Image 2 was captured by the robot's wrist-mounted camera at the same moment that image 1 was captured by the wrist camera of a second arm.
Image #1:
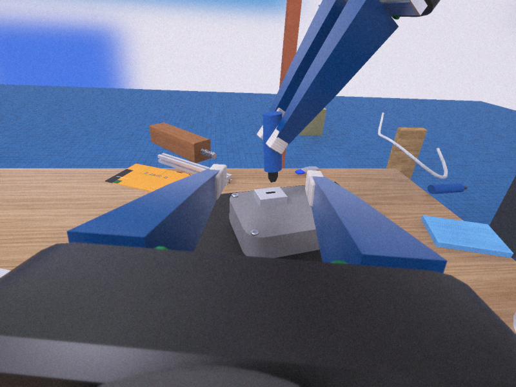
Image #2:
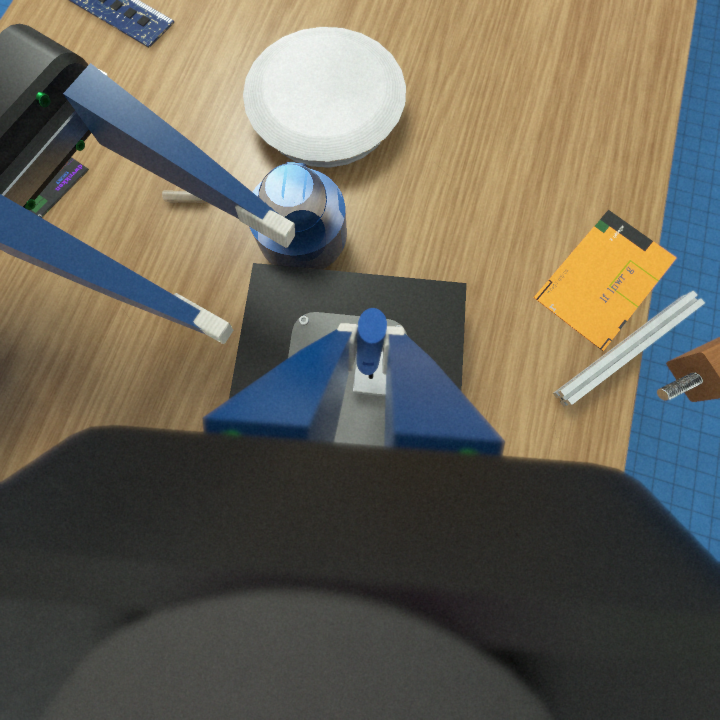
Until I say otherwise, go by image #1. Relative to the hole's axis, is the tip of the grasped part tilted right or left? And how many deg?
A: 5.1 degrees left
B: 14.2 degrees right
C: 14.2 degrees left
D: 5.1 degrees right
D
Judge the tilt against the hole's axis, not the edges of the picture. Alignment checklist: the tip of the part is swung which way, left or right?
right
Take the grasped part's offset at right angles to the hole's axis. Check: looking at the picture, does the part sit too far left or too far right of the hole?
Too far right
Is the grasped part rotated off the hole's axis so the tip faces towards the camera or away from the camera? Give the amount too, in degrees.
1.3 degrees away
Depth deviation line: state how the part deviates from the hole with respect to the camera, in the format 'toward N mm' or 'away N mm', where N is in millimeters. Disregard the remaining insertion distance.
toward 1.9 mm
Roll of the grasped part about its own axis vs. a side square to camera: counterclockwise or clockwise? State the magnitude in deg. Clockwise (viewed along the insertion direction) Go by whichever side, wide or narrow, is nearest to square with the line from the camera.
Can't tell exactly from this view: probably between 2.0 degrees counterclockwise and 47.0 degrees counterclockwise. I'd look again from closer, or from another side.
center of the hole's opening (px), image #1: [270, 192]
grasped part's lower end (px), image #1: [273, 181]
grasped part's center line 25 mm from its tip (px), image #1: [272, 149]
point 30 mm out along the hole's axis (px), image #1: [273, 155]
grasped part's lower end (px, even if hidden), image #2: [367, 367]
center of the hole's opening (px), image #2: [371, 371]
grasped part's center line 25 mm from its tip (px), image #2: [369, 349]
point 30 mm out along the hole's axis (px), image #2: [373, 357]
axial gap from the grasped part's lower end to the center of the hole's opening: 10.3 mm
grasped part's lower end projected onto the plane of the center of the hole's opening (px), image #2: [366, 371]
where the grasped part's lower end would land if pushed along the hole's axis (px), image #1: [272, 193]
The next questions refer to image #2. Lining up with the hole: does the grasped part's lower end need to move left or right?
right
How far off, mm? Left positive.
2.3 mm
